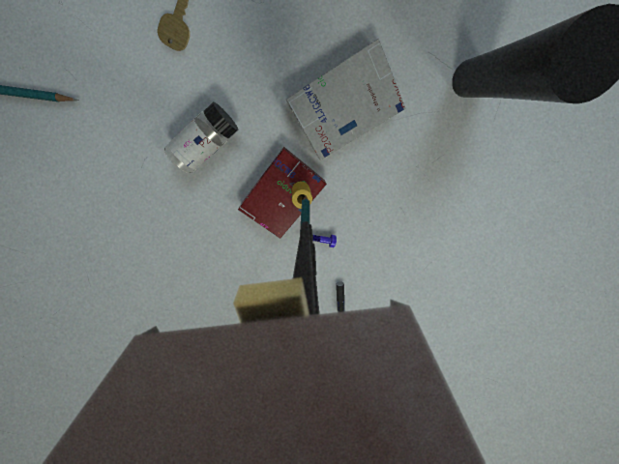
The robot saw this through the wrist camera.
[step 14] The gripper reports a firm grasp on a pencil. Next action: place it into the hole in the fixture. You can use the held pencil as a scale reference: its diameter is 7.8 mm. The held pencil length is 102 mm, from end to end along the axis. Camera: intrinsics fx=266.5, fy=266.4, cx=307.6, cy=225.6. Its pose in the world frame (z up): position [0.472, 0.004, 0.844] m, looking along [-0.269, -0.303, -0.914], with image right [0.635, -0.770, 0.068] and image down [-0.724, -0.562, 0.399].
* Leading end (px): (305, 195)
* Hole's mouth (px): (302, 199)
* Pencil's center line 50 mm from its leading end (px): (305, 218)
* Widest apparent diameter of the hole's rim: 11 px
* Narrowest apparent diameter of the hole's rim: 10 px
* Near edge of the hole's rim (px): (301, 194)
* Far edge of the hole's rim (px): (303, 204)
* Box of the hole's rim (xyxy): [296, 194, 307, 204]
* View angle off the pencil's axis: 20 degrees
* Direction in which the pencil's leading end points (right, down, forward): [0.00, -0.44, 0.90]
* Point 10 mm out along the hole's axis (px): (302, 202)
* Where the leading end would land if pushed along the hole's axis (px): (305, 194)
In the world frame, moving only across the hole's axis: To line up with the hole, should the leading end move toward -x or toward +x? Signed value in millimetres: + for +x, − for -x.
-5.5
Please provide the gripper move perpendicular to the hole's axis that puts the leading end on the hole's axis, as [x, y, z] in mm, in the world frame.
[-5.5, -0.4, 0.0]
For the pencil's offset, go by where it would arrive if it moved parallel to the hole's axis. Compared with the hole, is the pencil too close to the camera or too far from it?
Too close
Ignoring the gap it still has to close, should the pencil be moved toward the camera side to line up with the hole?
No
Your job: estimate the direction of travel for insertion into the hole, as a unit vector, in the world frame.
[0.00, 0.00, -1.00]
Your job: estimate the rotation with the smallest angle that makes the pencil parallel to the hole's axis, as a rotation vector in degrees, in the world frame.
[1, 4, 0]
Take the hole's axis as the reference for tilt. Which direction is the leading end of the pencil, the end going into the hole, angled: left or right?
right
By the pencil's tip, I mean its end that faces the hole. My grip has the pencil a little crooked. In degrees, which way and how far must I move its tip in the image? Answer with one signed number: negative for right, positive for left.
4°
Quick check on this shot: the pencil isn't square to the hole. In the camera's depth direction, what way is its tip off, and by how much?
Toward the camera, 2°
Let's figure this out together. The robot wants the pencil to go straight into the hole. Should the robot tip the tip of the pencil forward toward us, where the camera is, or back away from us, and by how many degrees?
Back away from us, 2 degrees.
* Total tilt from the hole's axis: 5 degrees
